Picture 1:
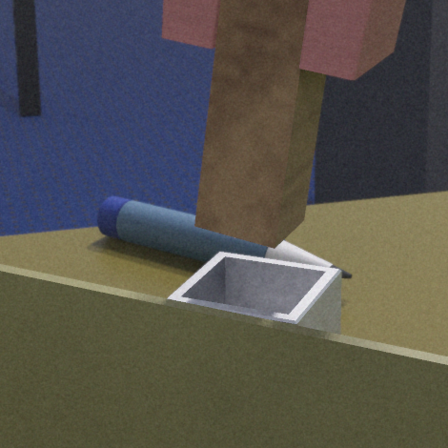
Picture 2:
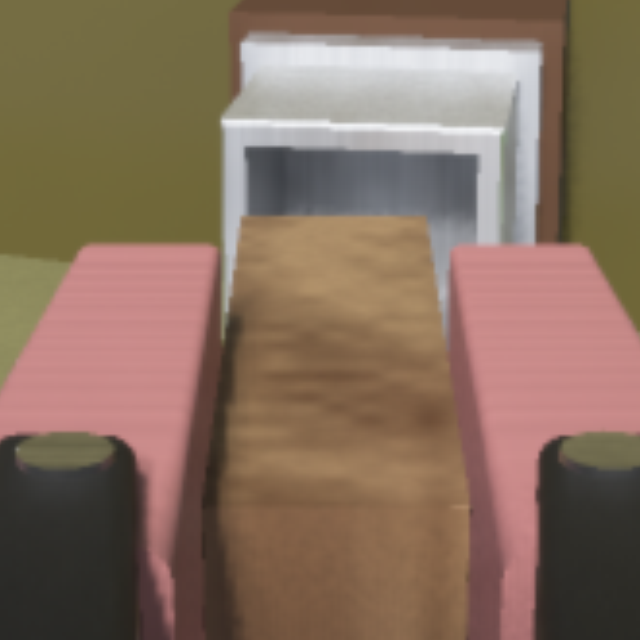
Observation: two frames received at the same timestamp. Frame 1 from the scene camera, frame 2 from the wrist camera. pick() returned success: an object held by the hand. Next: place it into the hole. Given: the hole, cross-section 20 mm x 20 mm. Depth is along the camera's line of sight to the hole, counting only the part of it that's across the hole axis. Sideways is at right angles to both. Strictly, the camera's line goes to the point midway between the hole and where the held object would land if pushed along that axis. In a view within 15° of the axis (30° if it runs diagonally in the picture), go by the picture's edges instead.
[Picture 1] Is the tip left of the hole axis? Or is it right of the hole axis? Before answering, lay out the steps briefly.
Tip at [250, 223], hole at [255, 283]
Gap along the axis ≈ 11.3 mm
Pushed straight in, it lands at [250, 283]
Its miss has a component of 4.2 px left
Scale that way ≈ 5.64 px/mm
Offset = 4.2 / 5.64 = 0.7 mm
=> Left
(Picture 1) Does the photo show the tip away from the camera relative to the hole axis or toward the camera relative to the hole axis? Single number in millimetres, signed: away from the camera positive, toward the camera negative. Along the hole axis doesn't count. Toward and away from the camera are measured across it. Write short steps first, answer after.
Picture 1: tip at [250, 223], hole at [255, 283]
Picture 2: tip at [333, 303], hole at [360, 260]
Let g be the gap along the axis, d the offset away from picture 1's camera, and s the offset to the right in picture 1
s ≈ -0.8 mm
In picture 1 it looks 10.5 mm out along the axis: 0.92 g + 0.4 d = 10.5
In picture 2 it looks 4.0 mm out along the axis: 0.33 g - 0.7 d - 0.63 s = 4.0
Solving: g = 11.3 mm, d = 0.3 mm
=> 0.3
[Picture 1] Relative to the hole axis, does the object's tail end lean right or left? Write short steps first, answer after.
Tip at [250, 223]
30 mm back along its center line: [272, 58]
If it were straight, that would be at [249, 55]
The difference has a component of 23.3 px right
At about 6.0 px/mm, that's 23.3 / 6.0 = 3.9 mm
Its tail end leans asin(3.9 / 30) = 7° that way, so its tip points left
=> Right
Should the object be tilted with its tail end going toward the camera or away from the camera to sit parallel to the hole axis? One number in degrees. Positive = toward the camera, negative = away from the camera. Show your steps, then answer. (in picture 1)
If it were straight, the object would be seen about 70° from end-on
It's seen about 67° from end-on
Its tail end leans 70 - 67 = 3° toward the camera, so its tip points away from the camera
=> -3
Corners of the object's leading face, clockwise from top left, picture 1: [194, 226], [227, 200], [304, 220], [274, 248]
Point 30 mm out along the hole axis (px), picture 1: [254, 120]
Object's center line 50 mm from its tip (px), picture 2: [335, 574]
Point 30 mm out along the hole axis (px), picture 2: [310, 386]
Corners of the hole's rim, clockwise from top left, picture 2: [245, 145], [478, 154], [473, 373], [248, 362]
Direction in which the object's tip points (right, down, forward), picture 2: [0.00, -0.32, 0.95]
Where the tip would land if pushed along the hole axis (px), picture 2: [351, 260]
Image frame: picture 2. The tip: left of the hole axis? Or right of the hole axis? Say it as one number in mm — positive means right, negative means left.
-0.8
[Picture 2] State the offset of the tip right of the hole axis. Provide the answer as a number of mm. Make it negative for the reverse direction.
-0.8
